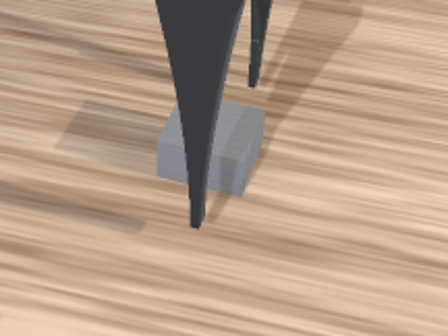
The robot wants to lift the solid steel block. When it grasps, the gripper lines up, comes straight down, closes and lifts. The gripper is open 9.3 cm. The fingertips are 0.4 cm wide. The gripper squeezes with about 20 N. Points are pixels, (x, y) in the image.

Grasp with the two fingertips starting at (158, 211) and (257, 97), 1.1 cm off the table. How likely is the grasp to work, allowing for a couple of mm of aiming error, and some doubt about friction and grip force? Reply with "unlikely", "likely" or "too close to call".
likely
